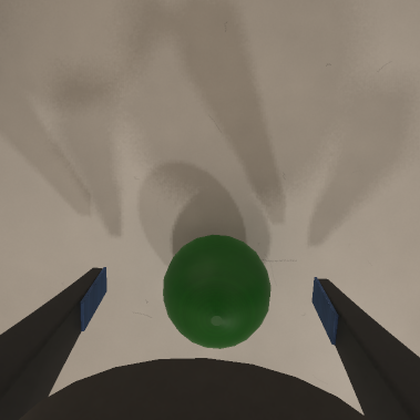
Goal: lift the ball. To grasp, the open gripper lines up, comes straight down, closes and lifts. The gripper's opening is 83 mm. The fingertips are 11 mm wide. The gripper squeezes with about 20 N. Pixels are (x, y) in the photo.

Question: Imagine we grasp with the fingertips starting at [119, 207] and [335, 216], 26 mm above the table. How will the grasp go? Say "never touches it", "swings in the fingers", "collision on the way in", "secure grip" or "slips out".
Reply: never touches it
